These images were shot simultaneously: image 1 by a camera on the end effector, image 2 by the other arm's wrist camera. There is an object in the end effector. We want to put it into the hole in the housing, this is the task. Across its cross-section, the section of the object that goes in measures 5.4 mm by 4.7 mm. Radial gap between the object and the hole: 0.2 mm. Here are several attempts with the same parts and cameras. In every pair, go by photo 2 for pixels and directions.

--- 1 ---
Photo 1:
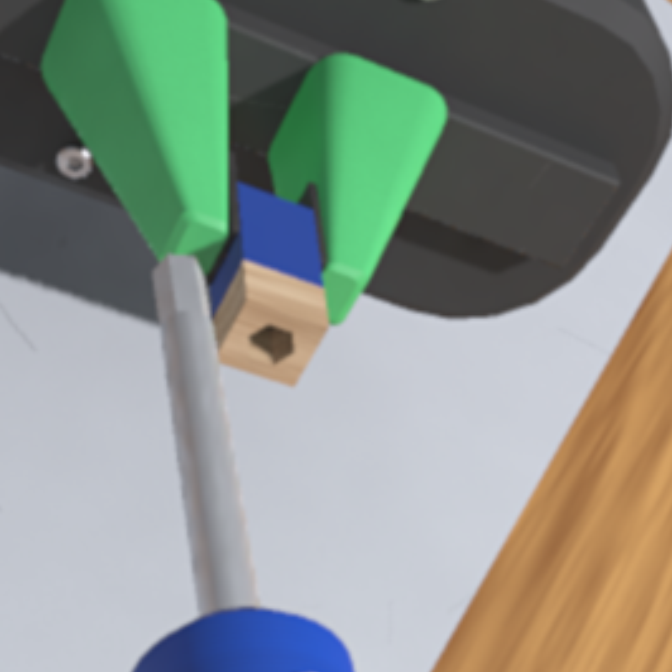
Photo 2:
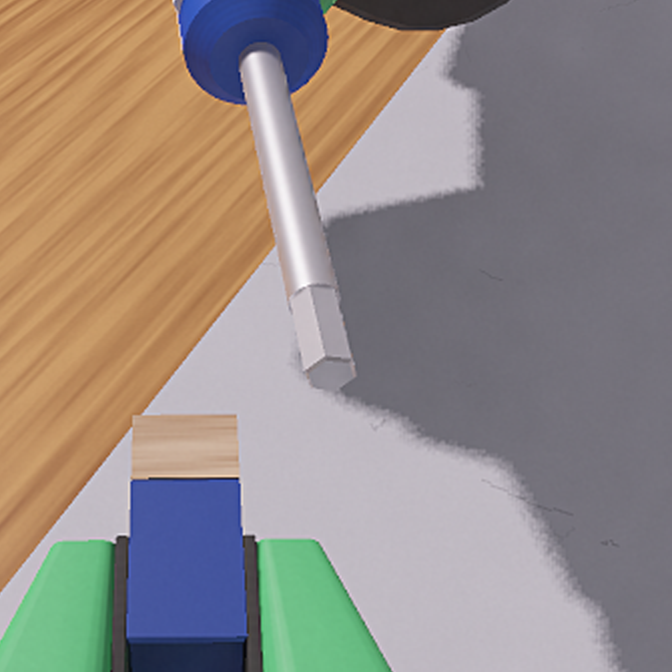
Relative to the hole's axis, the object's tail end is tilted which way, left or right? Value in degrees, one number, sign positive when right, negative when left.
-5

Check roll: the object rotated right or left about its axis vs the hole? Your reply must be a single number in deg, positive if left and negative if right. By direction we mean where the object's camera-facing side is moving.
-14

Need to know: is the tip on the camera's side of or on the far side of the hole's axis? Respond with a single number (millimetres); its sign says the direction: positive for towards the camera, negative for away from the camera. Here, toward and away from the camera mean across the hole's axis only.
5.8
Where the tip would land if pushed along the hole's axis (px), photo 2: (333, 397)

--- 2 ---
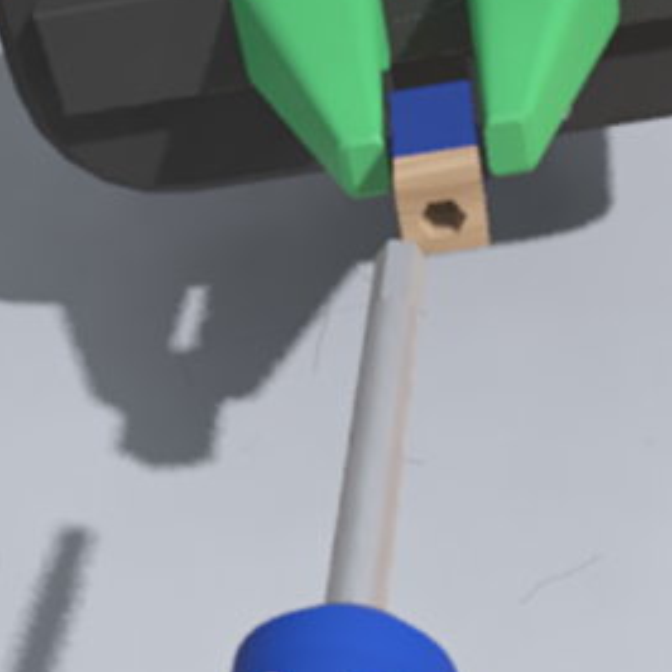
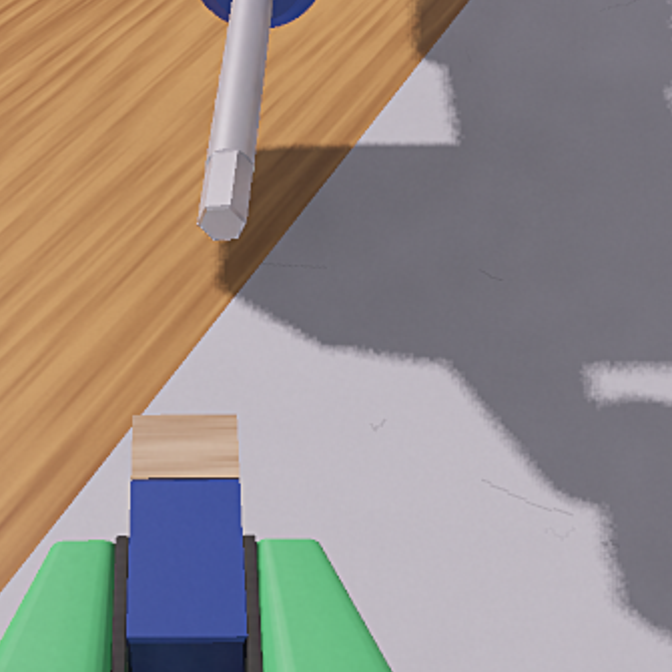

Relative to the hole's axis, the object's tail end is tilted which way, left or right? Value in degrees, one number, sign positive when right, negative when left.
7

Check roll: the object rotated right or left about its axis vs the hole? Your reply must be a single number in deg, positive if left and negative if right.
11

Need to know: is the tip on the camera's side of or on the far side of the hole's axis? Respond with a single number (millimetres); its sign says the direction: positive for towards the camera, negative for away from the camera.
9.7
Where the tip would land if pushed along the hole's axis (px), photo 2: (227, 378)

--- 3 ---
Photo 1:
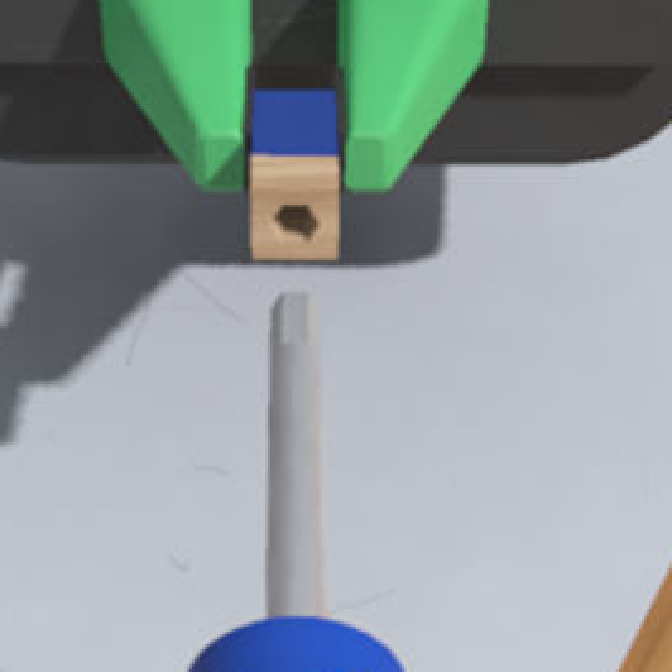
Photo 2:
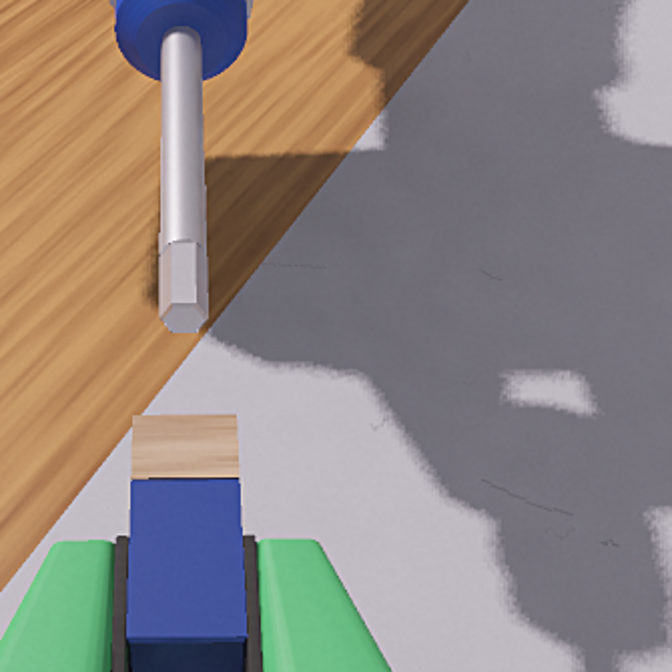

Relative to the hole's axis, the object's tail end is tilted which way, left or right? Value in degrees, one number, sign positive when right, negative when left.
0

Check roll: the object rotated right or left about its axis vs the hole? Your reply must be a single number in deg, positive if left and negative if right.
0

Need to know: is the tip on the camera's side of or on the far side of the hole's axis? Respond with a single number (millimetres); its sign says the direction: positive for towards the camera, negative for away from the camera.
0.0
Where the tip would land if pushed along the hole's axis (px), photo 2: (185, 444)
